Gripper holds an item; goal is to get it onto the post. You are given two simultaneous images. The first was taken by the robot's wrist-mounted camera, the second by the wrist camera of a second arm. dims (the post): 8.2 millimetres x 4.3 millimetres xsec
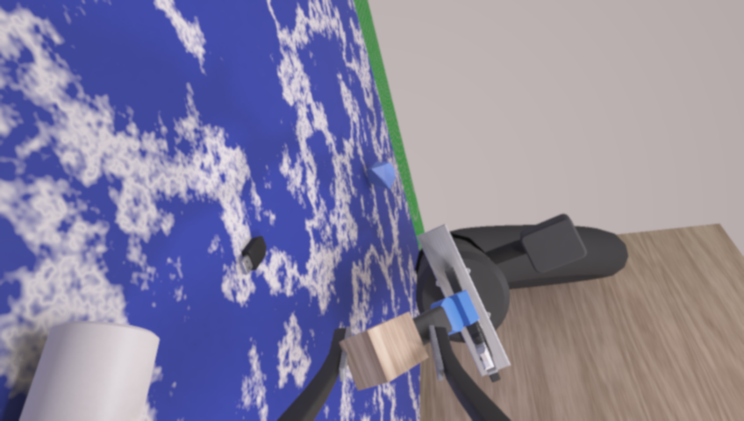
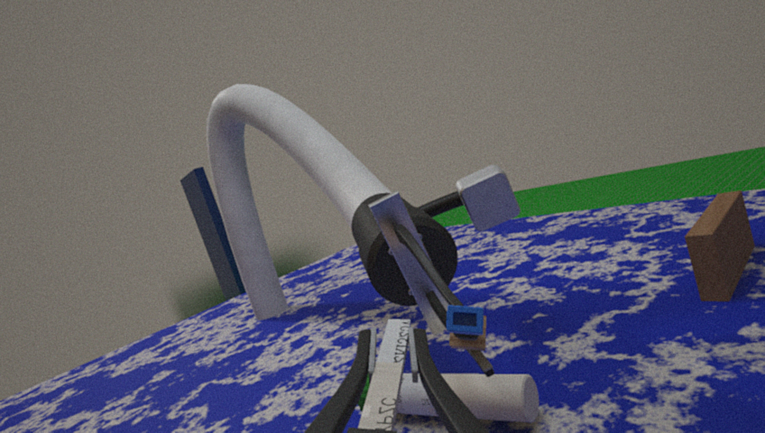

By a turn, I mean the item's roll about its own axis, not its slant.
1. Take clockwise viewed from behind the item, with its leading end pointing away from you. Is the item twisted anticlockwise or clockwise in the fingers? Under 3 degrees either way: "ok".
anticlockwise
